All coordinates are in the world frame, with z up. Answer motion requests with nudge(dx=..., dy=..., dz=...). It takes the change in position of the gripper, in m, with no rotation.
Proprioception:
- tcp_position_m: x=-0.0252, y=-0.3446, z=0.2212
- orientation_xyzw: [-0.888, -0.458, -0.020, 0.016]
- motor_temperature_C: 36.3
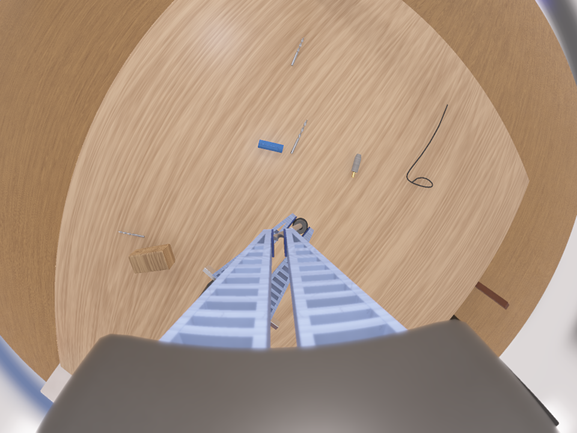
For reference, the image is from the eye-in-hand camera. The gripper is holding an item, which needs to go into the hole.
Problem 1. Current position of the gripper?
x=-0.0252, y=-0.3446, z=0.2212

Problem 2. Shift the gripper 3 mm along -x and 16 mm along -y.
nudge(dx=-0.0030, dy=-0.0160, dz=0.0000)
